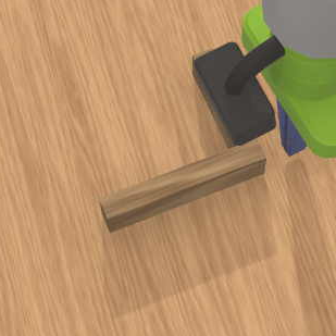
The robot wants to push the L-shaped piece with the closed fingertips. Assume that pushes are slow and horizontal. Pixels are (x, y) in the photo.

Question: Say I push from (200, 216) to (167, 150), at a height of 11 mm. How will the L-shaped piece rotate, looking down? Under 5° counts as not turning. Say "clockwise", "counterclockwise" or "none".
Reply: clockwise

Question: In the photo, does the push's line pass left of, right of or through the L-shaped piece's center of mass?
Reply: Left of it

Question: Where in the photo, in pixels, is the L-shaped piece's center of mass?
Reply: (200, 152)

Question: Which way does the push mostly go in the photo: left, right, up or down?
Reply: up
